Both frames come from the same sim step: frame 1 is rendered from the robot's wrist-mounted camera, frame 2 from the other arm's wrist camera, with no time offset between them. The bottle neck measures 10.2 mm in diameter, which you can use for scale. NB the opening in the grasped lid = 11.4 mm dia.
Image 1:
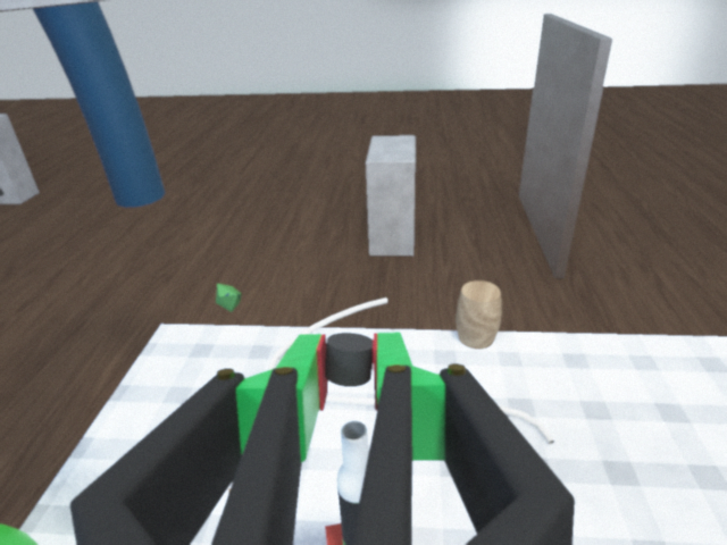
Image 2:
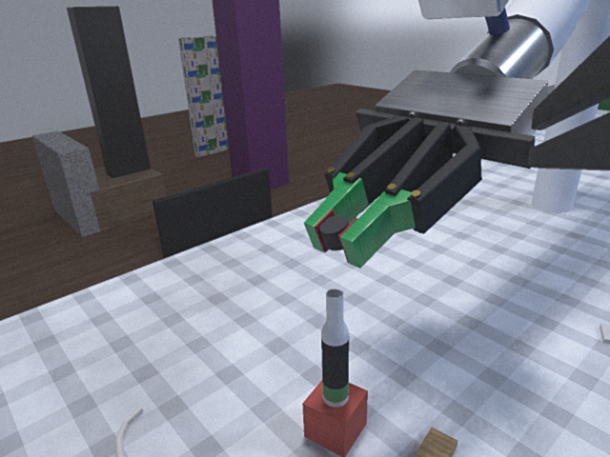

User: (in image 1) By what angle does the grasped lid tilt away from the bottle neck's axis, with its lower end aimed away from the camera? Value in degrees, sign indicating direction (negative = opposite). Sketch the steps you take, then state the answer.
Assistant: If it were straight, the grasped lid would be seen about 46° from end-on
It's seen about 63° from end-on
Its rear end leans 63 - 46 = 17° farther from the camera, so its lower end points closer to the camera
=> -17
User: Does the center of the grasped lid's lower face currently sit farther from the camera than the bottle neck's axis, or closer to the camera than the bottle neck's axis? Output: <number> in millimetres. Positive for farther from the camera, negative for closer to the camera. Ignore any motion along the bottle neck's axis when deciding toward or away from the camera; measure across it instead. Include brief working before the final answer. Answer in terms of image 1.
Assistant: Image 1: lower end at (347, 376), bottle neck at (353, 430)
Image 2: lower end at (340, 242), bottle neck at (334, 293)
Let g be the gap along the axis, d the offset away from image 1's camera, and s the offset to the right in image 1
s ≈ -0.7 mm
In image 1 it looks 17.1 mm out along the axis: 0.65 g + 0.76 d = 17.1
In image 2 it looks 27.7 mm out along the axis: 0.82 g - 0.46 d + 0.34 s = 27.7
Solving: g = 31.6 mm, d = -4.5 mm
=> -4.5
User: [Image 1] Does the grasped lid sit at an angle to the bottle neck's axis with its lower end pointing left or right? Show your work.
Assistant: Lower end at (347, 376)
10 mm back along its center line: (350, 348)
If it were straight, that would be at (346, 352)
The difference has a component of 4.6 px right
At about 3.13 px/mm, that's 4.6 / 3.13 = 1.5 mm
Its rear end leans asin(1.5 / 10) = 9° that way, so its lower end points left
=> left
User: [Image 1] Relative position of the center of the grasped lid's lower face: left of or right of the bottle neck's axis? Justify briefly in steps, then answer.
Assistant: Lower end at (347, 376), bottle neck at (353, 430)
Gap along the axis ≈ 31.4 mm
Pushed straight on, it lands at (352, 440)
Its miss has a component of 1.8 px left
Scale that way ≈ 2.75 px/mm
Offset = 1.8 / 2.75 = 0.7 mm
=> left
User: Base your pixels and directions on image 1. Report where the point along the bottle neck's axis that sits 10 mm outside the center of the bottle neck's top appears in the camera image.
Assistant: (352, 411)
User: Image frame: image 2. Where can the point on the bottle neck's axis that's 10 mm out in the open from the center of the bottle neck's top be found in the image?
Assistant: (334, 278)
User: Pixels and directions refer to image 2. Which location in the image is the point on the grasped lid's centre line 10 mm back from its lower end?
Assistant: (334, 227)
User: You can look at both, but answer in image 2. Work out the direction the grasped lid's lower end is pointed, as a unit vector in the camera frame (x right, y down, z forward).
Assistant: [0.31, 0.79, 0.53]
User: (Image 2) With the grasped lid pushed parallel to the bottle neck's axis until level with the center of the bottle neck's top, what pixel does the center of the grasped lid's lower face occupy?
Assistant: (340, 290)
